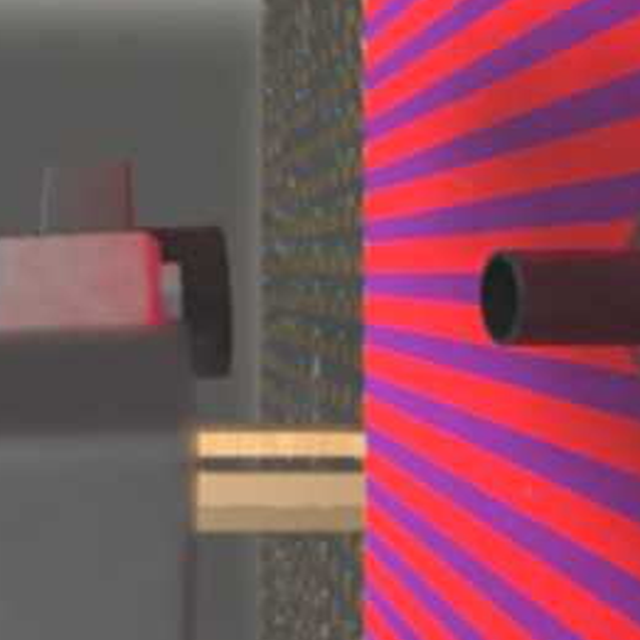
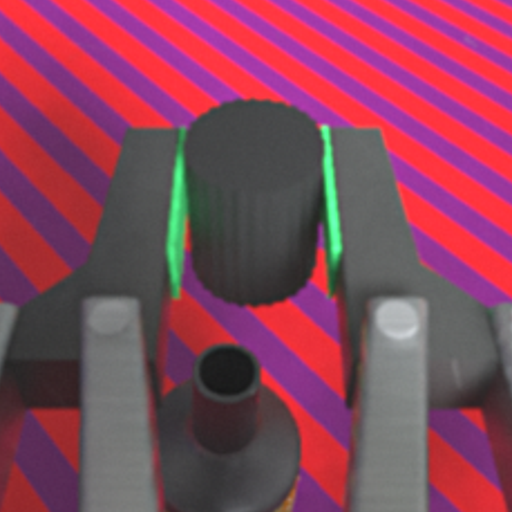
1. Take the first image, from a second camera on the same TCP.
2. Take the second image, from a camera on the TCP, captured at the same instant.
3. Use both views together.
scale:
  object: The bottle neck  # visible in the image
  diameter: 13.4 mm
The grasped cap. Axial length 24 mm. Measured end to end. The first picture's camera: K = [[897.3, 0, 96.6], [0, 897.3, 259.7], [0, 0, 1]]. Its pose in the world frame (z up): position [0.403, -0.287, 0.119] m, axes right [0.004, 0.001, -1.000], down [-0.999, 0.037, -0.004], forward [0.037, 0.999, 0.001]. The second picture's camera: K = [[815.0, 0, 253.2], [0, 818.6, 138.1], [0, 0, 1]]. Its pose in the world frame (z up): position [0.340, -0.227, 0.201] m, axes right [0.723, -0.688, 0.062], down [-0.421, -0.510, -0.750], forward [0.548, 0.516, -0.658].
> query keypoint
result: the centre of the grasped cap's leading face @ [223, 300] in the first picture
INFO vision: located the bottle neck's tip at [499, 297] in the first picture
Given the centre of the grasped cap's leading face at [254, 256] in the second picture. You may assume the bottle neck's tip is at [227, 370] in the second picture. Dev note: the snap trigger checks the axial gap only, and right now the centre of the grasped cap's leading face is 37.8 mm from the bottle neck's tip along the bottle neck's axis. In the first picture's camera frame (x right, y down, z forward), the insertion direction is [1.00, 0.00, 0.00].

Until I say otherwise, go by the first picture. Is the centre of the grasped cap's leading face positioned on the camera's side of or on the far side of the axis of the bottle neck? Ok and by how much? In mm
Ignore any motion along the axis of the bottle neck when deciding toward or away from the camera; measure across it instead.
Camera's side, 4.6 mm
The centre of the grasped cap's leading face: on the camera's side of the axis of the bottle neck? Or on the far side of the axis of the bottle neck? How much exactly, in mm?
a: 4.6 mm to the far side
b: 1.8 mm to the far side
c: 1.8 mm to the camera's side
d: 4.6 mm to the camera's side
d
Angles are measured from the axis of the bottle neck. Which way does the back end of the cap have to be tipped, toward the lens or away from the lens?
Toward the lens
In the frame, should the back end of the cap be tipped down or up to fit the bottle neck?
up
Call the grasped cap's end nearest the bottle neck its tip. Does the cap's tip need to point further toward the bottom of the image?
Yes
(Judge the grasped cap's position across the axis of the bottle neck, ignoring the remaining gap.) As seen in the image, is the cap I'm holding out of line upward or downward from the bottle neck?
downward
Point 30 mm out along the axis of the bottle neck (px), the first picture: [276, 296]
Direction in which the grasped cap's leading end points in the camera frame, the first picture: [1.00, -0.04, -0.04]
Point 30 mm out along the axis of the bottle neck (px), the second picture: [234, 269]
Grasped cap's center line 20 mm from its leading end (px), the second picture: [254, 163]
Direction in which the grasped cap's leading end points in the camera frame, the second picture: [0.00, 0.75, 0.66]
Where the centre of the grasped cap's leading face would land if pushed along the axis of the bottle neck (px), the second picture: [241, 389]
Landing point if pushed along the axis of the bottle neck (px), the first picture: [515, 302]
